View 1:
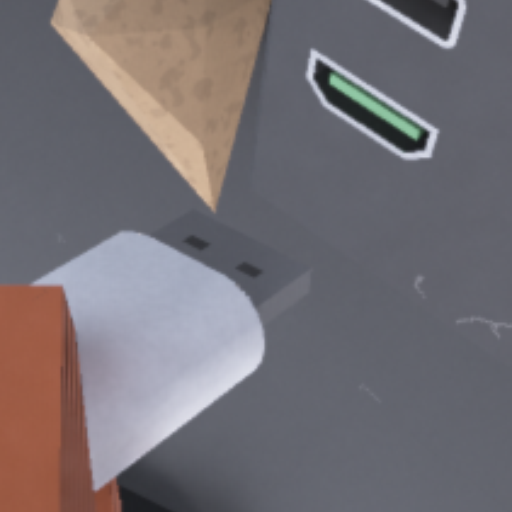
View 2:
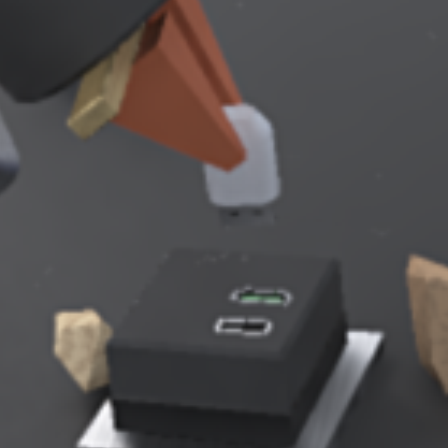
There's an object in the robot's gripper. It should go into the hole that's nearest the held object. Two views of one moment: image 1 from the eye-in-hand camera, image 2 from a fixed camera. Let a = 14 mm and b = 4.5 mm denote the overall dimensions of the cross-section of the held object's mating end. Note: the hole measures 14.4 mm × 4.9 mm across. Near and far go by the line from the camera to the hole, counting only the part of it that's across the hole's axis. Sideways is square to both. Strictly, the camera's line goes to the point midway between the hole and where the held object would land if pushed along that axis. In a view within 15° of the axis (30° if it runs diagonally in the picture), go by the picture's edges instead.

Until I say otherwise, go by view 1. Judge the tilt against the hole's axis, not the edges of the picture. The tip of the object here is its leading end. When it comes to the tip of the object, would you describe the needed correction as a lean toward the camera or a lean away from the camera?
Toward
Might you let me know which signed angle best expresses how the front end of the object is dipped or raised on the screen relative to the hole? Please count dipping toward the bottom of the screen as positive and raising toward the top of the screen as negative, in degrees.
+7°
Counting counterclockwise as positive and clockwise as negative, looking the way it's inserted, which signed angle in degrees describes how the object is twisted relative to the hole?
13°
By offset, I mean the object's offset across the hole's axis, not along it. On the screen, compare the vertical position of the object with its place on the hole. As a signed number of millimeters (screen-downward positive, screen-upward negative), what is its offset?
+2.8 mm
